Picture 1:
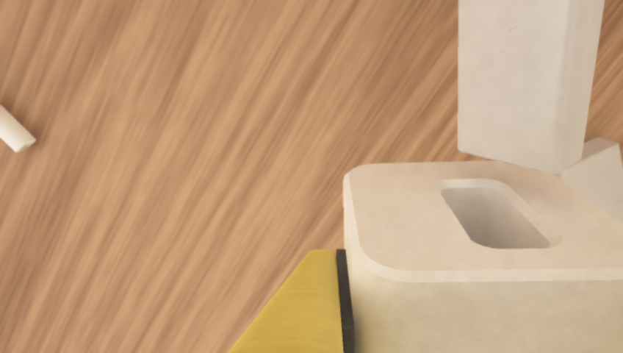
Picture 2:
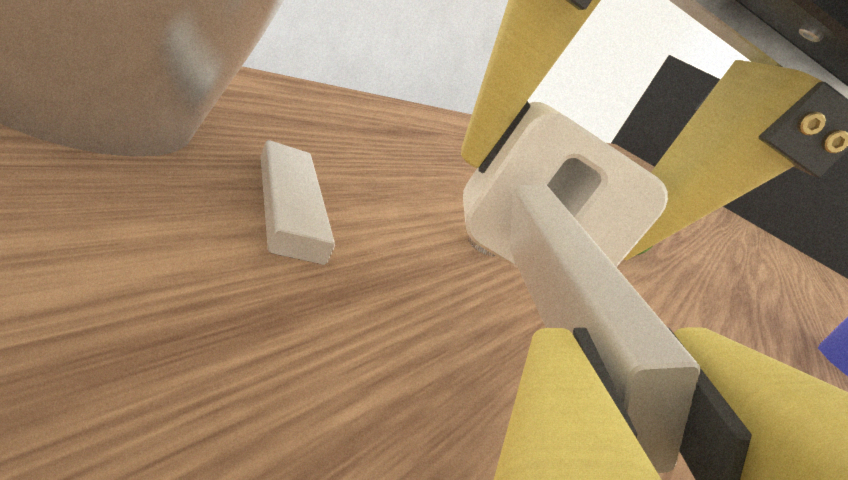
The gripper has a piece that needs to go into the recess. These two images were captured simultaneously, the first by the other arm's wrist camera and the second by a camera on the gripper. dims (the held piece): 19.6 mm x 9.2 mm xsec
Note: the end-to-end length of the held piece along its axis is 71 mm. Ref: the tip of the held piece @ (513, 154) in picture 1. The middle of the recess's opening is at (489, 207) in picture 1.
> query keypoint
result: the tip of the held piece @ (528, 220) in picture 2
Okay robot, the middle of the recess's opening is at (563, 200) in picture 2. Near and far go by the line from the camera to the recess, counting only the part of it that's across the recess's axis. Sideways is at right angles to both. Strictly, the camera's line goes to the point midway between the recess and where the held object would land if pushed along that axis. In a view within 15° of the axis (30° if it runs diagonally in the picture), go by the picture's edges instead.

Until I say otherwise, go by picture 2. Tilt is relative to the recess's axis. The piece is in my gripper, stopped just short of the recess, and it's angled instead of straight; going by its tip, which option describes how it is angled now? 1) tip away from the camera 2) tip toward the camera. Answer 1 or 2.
2
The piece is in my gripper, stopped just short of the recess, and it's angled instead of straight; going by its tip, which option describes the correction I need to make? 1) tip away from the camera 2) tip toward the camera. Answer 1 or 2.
1
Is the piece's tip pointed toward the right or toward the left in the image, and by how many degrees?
Toward the left, 3°
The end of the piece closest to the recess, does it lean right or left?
It leans left.
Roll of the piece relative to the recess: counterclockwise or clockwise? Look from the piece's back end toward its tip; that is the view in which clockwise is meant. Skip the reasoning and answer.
Counterclockwise
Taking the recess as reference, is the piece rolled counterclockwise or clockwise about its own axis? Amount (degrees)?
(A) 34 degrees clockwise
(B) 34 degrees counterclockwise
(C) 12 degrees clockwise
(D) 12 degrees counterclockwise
B
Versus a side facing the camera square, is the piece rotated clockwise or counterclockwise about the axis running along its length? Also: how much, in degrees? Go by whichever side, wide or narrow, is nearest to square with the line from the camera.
Clockwise, 32 degrees
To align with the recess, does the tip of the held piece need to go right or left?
Right
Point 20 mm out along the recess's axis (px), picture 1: (509, 94)
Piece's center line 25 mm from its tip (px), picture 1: (523, 12)
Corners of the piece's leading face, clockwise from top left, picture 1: (457, 150), (483, 139), (580, 159), (553, 174)
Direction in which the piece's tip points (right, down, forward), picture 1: [0.15, 0.91, 0.39]
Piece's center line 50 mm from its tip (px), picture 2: (599, 333)
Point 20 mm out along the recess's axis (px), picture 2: (581, 226)
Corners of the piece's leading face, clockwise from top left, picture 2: (514, 186), (547, 185), (542, 251), (511, 253)
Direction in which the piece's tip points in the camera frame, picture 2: [-0.05, -0.42, 0.91]
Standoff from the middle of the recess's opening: 0.0068 m
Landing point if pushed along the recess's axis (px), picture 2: (524, 211)
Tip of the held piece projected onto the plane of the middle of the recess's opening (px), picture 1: (507, 187)
